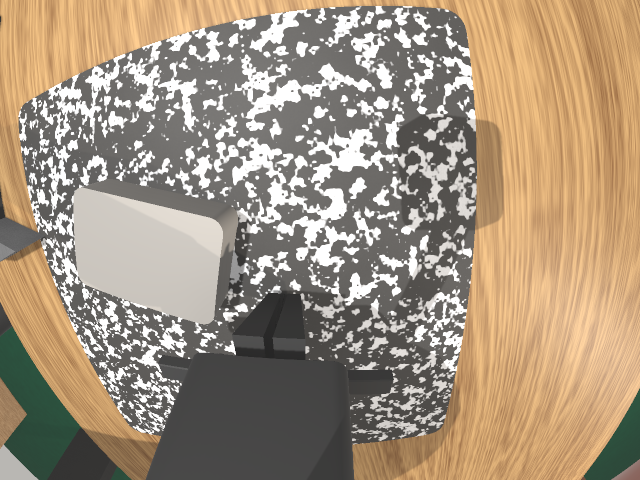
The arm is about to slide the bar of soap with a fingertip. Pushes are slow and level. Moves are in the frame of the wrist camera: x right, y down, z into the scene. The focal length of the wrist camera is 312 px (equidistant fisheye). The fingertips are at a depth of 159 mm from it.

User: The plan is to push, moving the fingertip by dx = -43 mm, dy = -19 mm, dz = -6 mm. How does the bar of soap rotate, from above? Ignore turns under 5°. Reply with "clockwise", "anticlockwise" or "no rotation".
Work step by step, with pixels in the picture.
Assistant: The push goes from (284, 300) to (201, 263).
In the picture, it goes mostly left.
The center of mass is at (149, 247). Projected to the push's height, it's at (156, 241).
The push's line passes through the center of mass.
Pushing left, through the center of mass, slides it with almost no turn.
Answer: no rotation
